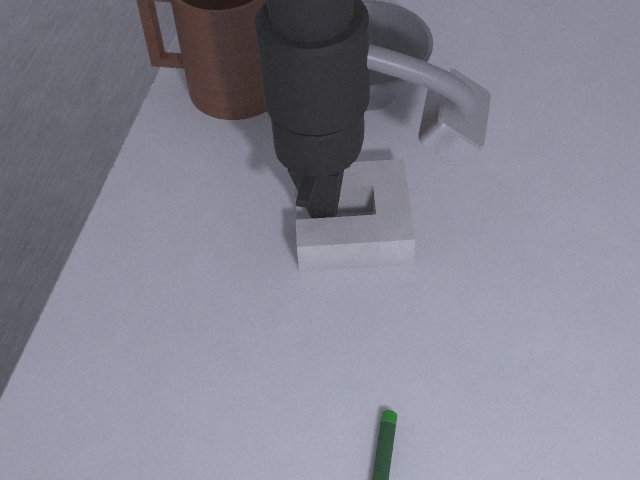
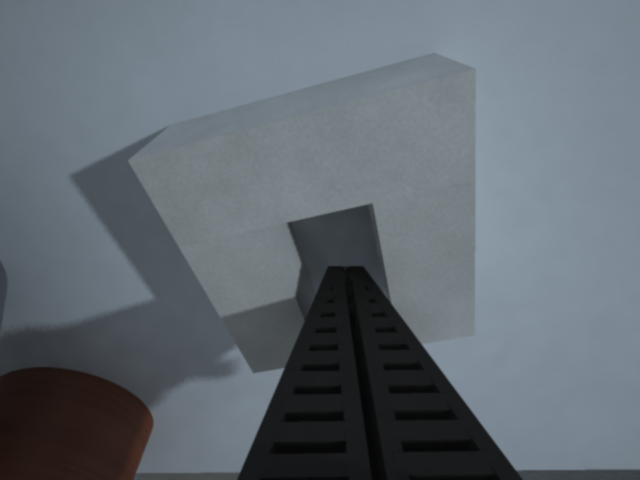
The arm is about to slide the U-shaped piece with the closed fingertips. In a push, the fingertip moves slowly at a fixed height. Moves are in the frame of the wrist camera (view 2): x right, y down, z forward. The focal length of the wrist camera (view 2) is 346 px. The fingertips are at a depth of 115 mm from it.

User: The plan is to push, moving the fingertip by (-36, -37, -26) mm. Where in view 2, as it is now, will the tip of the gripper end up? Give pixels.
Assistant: (212, 151)

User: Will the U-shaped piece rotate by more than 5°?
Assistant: Yes
